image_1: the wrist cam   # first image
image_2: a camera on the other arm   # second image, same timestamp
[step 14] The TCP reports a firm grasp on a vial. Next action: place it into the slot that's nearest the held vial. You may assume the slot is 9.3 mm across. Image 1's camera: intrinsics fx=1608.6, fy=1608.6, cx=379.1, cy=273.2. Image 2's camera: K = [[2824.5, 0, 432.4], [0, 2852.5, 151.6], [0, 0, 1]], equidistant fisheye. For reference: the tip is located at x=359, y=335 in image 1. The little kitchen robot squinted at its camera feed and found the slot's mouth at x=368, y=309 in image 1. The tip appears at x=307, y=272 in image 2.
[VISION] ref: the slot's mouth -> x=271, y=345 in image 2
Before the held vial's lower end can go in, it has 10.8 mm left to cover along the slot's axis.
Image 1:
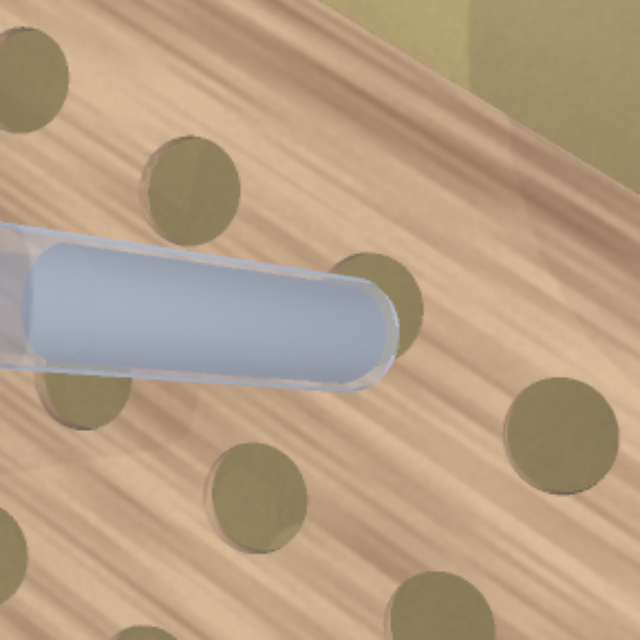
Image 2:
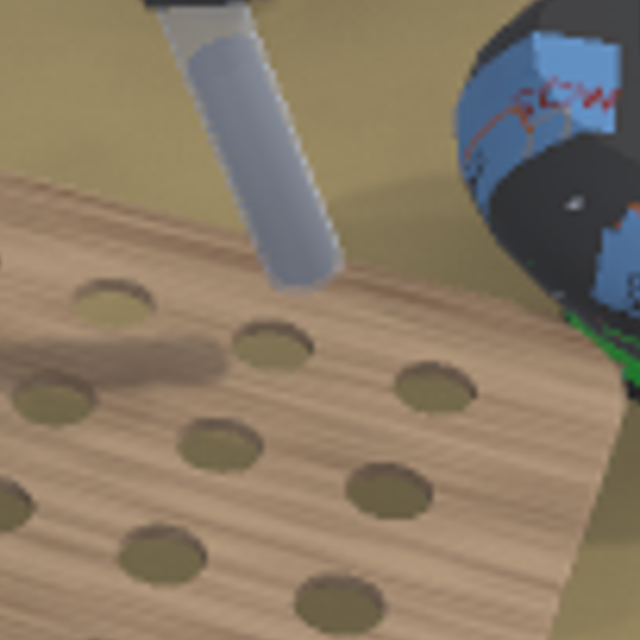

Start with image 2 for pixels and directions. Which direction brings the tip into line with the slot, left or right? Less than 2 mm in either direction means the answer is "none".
Left

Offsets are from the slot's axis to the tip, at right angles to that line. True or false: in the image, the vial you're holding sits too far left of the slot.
False

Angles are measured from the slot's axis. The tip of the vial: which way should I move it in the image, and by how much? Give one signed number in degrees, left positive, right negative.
24°

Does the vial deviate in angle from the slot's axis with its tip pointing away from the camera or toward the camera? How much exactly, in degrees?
2° away

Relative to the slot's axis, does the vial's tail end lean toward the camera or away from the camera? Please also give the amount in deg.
2° toward

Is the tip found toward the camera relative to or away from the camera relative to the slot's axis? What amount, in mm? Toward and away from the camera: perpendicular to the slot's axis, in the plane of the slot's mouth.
1 mm toward

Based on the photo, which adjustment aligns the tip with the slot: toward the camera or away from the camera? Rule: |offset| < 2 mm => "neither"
neither
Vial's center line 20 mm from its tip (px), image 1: x=160, y=313
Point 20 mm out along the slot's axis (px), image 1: x=285, y=315
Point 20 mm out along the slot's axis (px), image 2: x=289, y=193
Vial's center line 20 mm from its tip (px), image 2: x=247, y=122
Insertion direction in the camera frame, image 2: [-0.12, 0.83, 0.54]
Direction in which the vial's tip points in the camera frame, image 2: [0.29, 0.79, 0.54]
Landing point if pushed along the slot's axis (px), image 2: x=298, y=352
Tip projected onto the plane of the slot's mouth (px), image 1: x=398, y=330

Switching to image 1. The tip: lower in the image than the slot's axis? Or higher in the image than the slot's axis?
Lower
